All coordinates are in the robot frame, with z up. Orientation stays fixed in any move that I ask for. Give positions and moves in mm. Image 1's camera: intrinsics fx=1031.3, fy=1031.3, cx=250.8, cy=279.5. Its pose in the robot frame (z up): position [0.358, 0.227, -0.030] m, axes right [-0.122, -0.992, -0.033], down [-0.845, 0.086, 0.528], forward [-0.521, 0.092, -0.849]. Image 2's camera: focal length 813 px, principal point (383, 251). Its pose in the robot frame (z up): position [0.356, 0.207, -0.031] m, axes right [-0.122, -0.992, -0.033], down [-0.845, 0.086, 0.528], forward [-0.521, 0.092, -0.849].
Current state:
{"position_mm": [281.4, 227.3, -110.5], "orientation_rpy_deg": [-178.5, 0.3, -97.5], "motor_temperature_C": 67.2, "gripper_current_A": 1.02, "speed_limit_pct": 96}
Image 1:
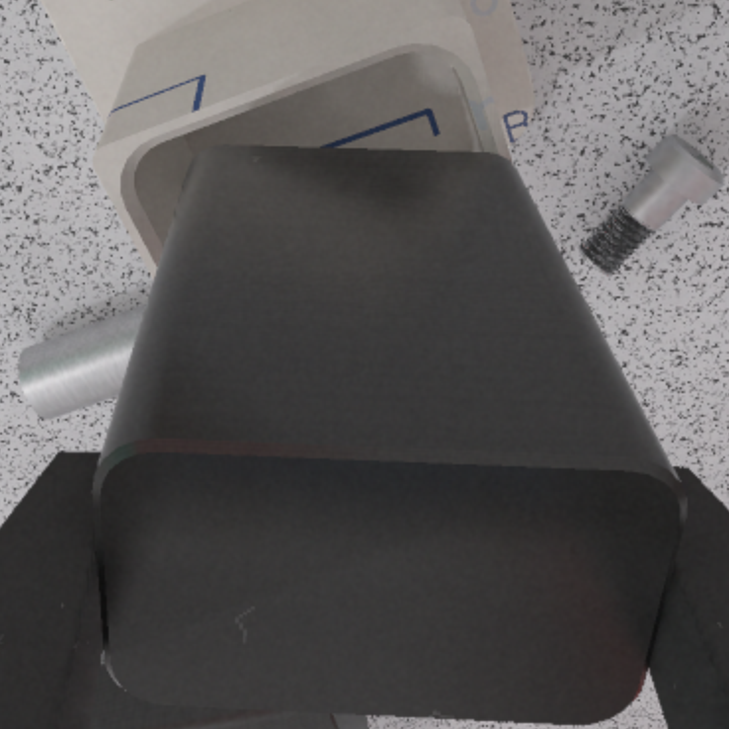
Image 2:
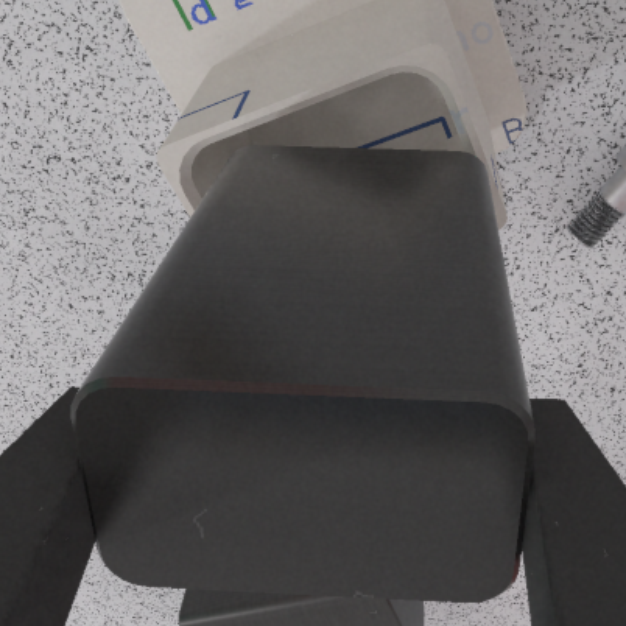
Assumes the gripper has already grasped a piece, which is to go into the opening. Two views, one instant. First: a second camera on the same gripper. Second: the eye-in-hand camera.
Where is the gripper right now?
[281.4, 227.3, -110.5]
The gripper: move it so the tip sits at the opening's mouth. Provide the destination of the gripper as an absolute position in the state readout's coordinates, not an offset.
[285.0, 232.0, -118.5]
